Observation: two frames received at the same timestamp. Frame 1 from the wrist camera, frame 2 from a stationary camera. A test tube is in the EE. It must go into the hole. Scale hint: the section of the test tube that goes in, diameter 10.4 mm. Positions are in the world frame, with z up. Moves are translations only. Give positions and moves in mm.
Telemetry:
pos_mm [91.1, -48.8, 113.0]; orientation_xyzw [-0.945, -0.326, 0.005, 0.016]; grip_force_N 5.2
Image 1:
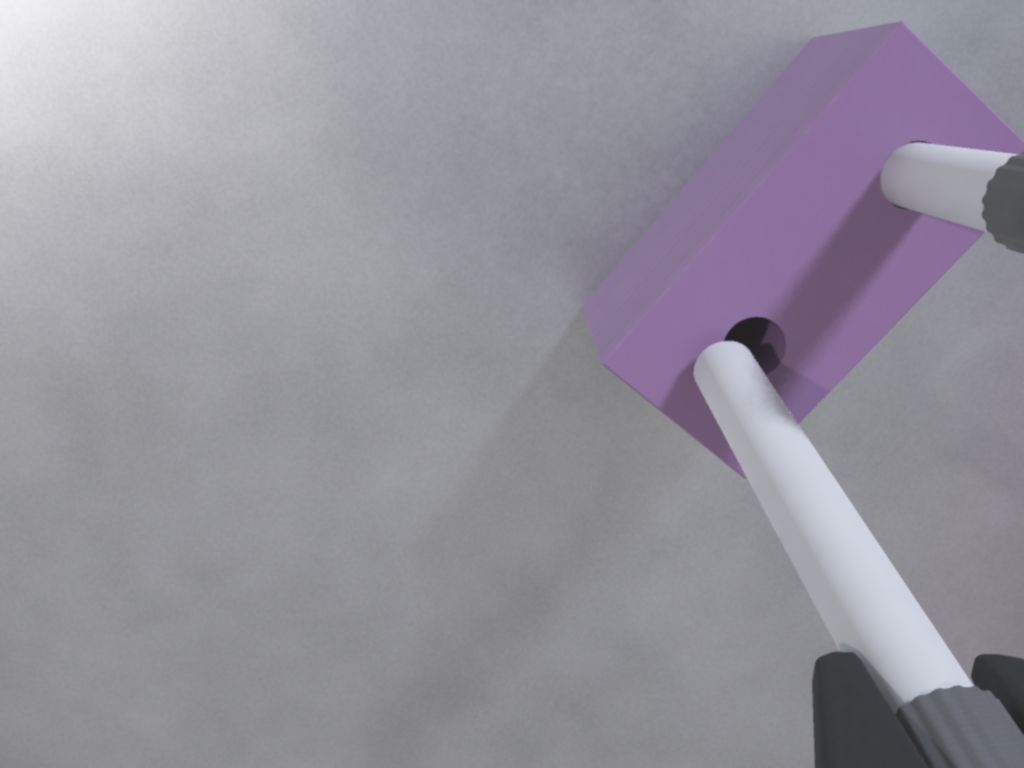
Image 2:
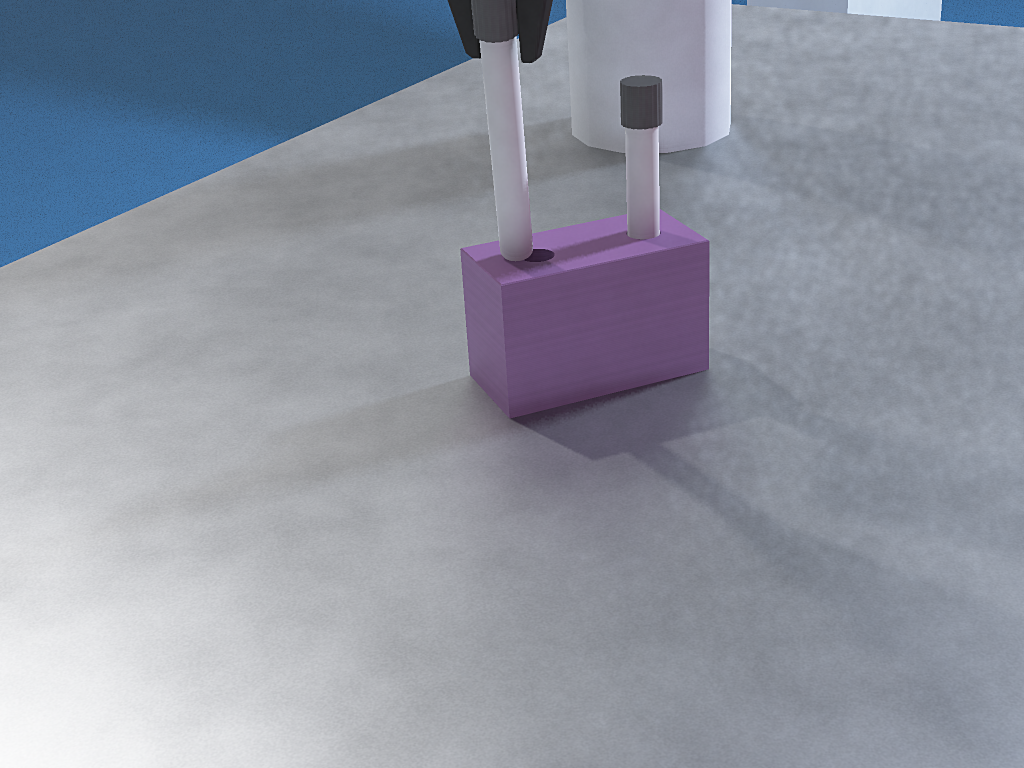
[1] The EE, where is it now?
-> [91.1, -48.8, 113.0]
